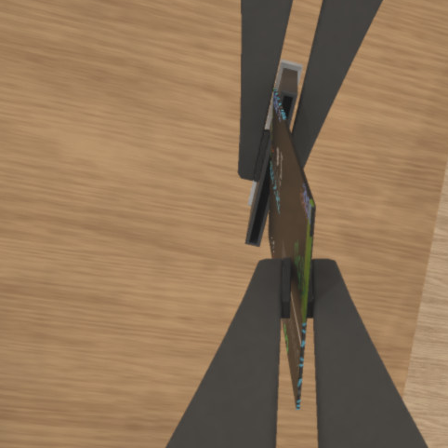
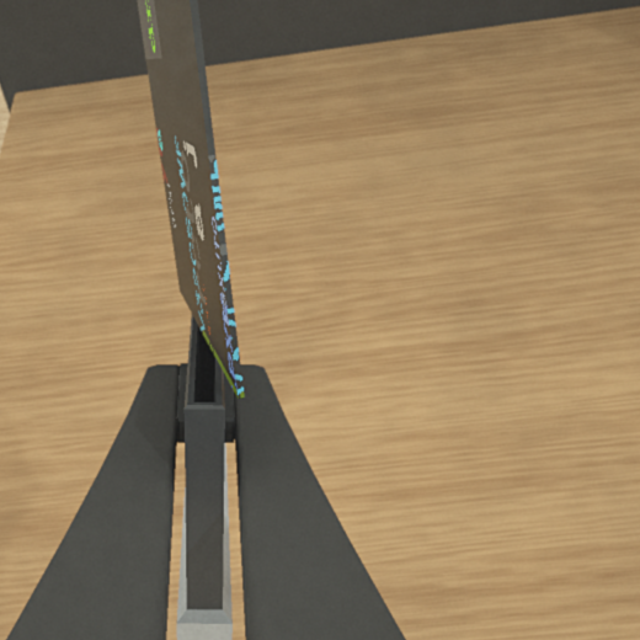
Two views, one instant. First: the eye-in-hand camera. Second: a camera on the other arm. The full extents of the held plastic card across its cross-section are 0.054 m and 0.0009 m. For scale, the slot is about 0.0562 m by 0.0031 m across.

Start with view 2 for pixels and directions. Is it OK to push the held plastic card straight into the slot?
No. Swing the held plastic card's back end 7° to the right, pivoting on its leading end. Twist it 11° clockwise, as seen from its back end. Shift the held plastic card 3.4 mm further from the camera. Then guide it straight in.
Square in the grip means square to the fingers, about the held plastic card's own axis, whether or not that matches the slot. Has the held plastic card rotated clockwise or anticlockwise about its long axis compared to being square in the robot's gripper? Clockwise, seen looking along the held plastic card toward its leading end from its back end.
Clockwise
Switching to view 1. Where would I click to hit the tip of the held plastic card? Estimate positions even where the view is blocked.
(271, 166)
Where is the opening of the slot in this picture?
(269, 174)
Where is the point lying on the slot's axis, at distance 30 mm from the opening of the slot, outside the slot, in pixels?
(265, 211)
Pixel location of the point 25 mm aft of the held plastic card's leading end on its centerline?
(278, 197)
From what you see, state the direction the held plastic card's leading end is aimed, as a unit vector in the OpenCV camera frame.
[-0.13, -0.49, 0.86]
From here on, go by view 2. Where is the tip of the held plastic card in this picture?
(206, 335)
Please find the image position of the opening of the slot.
(206, 332)
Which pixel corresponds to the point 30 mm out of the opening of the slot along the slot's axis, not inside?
(206, 156)
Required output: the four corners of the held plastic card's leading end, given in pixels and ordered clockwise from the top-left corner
(180, 293), (185, 293), (242, 394), (236, 395)
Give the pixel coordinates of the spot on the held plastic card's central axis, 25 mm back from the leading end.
(186, 187)
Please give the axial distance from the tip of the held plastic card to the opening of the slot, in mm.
0.8
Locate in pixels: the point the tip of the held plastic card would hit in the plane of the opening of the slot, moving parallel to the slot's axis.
(206, 339)
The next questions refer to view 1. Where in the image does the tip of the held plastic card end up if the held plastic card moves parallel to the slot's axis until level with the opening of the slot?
(271, 165)
